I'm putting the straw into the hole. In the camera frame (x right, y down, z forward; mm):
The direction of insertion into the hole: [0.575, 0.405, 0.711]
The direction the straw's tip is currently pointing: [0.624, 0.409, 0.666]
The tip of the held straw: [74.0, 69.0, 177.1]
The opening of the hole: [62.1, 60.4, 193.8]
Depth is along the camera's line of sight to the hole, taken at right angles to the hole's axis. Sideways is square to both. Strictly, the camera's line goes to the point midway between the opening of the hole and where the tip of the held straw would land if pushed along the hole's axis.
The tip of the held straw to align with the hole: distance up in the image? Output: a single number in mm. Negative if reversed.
+4.8
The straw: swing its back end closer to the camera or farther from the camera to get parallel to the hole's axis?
closer
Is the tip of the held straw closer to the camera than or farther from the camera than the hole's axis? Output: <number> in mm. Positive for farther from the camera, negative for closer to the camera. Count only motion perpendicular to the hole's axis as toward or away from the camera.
-21.7
